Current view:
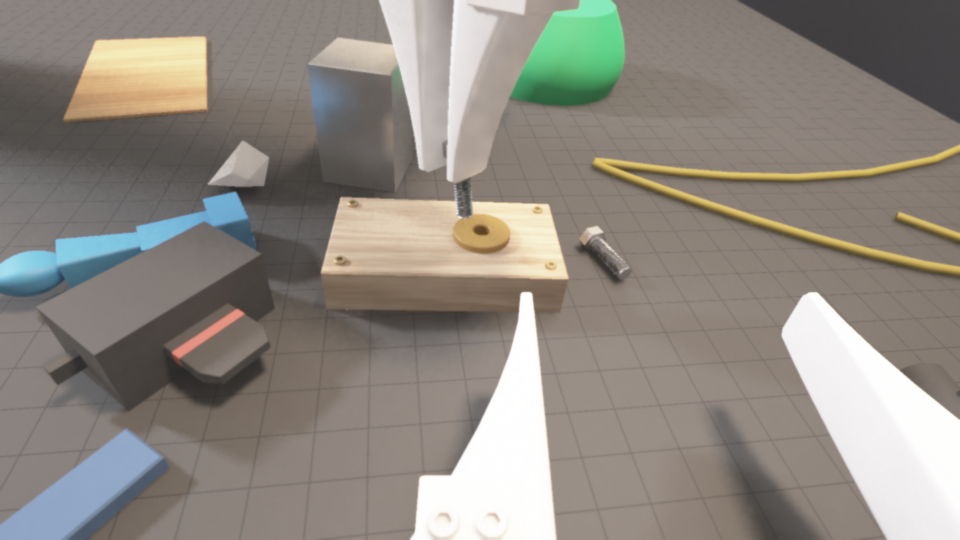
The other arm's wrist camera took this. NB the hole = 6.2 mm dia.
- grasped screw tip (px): (465, 215)
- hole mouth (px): (481, 229)
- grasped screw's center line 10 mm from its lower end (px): (462, 187)
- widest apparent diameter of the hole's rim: 17 px
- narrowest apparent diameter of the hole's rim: 10 px
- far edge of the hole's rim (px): (482, 224)
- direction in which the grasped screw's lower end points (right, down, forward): [0.07, 0.88, 0.47]
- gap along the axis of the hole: 10.7 mm
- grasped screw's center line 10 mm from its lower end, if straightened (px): (467, 190)
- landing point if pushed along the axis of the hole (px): (463, 240)
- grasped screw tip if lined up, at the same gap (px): (484, 205)

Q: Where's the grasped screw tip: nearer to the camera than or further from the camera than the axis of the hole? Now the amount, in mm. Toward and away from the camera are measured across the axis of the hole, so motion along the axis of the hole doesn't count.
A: nearer, 7.3 mm

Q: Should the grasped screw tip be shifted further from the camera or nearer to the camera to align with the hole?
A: further

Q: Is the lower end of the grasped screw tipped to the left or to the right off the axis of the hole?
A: right

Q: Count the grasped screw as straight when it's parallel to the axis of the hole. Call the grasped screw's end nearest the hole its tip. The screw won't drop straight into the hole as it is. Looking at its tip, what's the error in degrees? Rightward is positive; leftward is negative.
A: +9°

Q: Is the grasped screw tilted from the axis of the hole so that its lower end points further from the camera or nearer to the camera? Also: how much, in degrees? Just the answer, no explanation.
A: nearer, 13°

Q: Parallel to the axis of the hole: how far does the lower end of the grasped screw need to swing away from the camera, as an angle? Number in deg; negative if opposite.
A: 13
